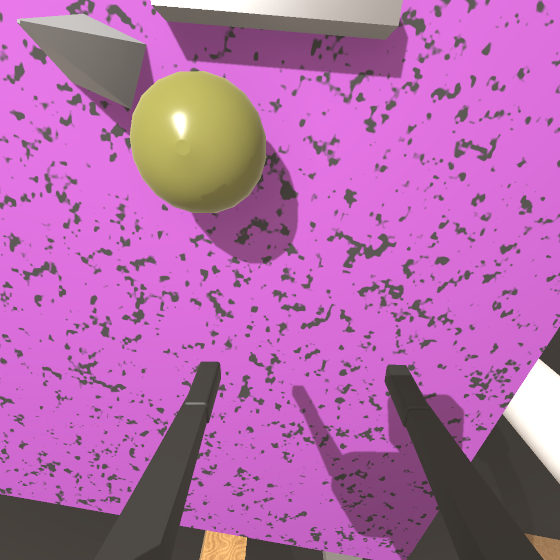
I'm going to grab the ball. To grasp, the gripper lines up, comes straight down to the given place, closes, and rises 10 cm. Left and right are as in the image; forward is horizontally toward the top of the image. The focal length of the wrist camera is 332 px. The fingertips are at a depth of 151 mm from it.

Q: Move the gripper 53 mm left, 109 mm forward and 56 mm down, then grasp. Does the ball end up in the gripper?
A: Yes
